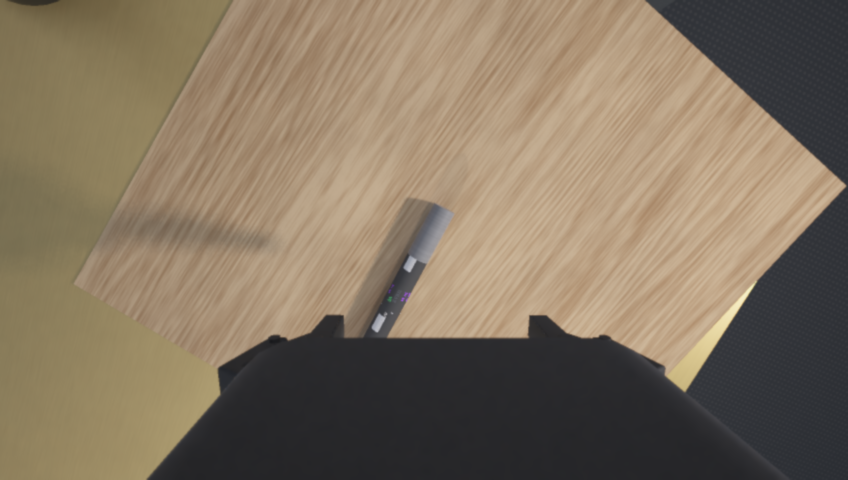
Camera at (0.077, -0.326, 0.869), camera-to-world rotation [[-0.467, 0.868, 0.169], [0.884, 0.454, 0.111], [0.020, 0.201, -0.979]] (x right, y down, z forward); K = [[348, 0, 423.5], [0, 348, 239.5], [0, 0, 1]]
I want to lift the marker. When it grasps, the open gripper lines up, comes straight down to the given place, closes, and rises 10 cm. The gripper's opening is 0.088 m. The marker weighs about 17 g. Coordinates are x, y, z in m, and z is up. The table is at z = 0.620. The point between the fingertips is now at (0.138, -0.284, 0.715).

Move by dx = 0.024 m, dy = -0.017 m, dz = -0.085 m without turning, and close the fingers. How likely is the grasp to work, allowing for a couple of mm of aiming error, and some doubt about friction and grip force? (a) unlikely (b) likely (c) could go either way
c

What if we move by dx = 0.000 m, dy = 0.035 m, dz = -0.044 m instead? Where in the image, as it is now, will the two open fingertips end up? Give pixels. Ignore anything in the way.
(411, 317) and (554, 317)

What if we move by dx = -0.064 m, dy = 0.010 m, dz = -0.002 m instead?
(426, 215) and (617, 216)
